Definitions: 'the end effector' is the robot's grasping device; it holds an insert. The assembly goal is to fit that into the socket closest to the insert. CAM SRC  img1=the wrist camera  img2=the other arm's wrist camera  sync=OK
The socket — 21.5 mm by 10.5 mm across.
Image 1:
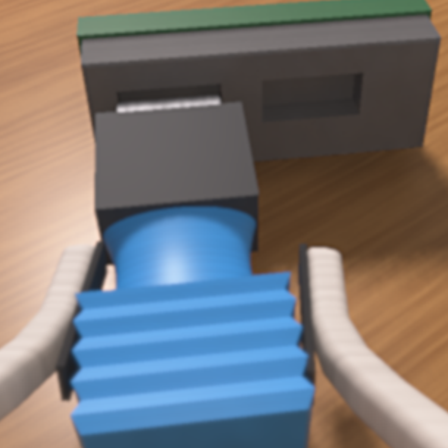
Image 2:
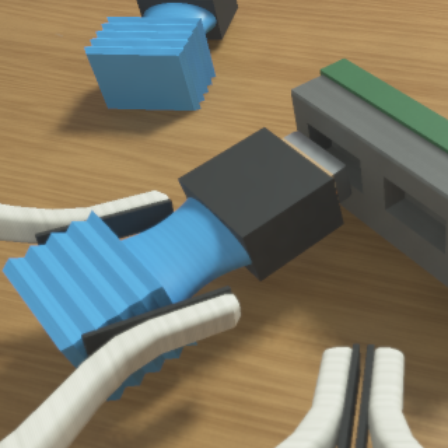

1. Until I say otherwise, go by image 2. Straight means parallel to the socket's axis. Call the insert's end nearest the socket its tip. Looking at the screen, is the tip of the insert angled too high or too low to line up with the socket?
Too high
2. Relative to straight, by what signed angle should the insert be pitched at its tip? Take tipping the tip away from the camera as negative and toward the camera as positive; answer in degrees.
-4°
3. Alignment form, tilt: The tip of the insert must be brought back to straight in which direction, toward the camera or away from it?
The tip must be brought back 4° away from the camera.
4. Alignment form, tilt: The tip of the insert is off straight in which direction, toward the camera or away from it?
The tip is off straight by 4° toward the camera.
